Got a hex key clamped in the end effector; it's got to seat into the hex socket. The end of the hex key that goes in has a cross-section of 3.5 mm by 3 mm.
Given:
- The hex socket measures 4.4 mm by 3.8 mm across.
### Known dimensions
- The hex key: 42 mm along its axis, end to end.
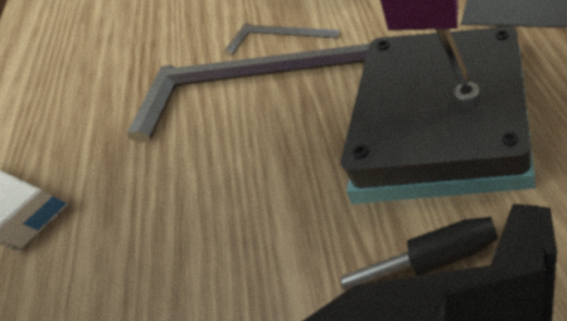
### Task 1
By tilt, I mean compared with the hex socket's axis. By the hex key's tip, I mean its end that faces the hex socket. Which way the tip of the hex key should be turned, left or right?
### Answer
It should be turned to the left.
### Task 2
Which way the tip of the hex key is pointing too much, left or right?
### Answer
It points too much to the right.
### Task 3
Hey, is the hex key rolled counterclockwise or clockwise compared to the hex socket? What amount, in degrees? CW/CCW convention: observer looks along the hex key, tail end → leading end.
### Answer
Can't tell exactly from this view: somewhere between 24° clockwise and 12° counterclockwise. A closer look or another angle would help.
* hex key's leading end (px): [464, 82]
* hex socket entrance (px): [466, 89]
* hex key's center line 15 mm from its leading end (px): [448, 44]
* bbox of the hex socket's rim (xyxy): [459, 84, 473, 94]
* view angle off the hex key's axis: 48°
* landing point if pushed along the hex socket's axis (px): [466, 90]
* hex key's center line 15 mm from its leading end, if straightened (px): [457, 42]
